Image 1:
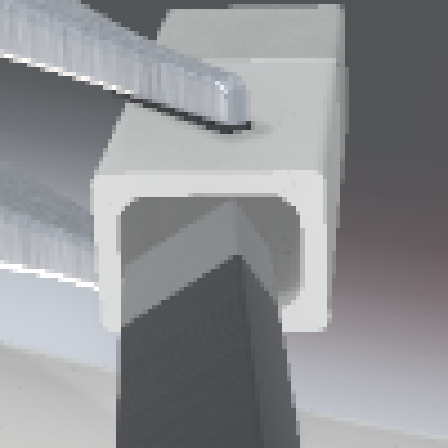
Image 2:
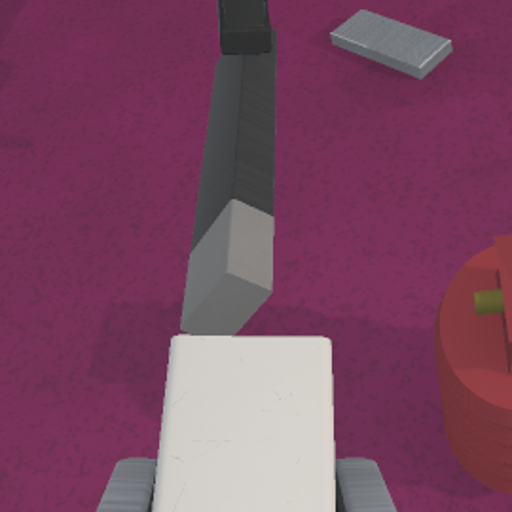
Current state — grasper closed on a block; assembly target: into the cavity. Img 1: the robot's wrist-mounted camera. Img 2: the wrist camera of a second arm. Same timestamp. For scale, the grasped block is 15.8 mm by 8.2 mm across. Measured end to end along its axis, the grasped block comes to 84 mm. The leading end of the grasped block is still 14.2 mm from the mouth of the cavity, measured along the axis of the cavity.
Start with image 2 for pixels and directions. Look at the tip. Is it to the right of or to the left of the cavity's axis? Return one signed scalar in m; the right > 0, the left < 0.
-0.0048

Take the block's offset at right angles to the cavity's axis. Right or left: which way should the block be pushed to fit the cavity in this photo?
It should be pushed to the right.

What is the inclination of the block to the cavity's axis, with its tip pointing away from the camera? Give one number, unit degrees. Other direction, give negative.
-7

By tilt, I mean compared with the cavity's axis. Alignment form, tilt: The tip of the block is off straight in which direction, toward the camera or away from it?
The tip is off straight by 7° toward the camera.

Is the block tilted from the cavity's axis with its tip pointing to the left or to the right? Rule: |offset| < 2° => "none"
none

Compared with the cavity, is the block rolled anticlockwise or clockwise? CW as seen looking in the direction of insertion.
anticlockwise

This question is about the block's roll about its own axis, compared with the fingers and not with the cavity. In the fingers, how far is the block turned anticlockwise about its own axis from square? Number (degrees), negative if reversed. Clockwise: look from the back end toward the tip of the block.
31
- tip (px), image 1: x=196, y=260
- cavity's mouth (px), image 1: x=210, y=253
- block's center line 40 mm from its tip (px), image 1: x=205, y=412
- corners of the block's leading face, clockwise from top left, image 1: x=120, y=269, x=232, y=197, x=271, y=251, x=160, y=321
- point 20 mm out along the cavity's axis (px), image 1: x=193, y=318
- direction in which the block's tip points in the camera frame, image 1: [-0.01, -0.40, 0.92]
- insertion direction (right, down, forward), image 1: [0.11, -0.40, 0.91]
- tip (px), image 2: x=224, y=311
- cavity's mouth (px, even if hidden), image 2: x=253, y=390
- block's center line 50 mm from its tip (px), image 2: x=239, y=129
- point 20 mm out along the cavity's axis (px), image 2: x=257, y=282
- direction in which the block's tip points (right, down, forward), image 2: [-0.04, 0.52, -0.85]
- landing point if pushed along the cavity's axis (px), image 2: x=219, y=389
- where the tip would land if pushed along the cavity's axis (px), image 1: x=207, y=217
